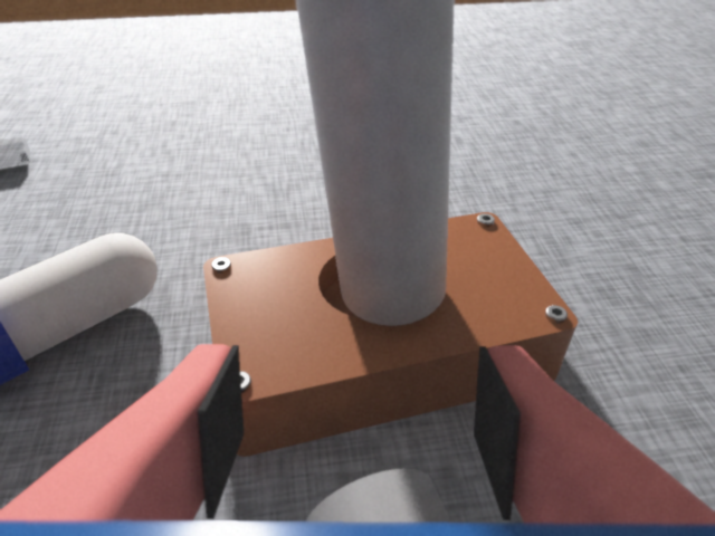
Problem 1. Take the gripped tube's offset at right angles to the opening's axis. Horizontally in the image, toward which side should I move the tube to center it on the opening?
The left.
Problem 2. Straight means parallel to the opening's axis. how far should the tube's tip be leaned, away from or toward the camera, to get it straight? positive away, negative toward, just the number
-2°
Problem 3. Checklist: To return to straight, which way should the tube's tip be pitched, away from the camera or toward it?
The tip should be pitched 2° toward the camera.
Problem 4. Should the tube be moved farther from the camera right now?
Yes
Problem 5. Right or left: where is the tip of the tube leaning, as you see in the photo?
right
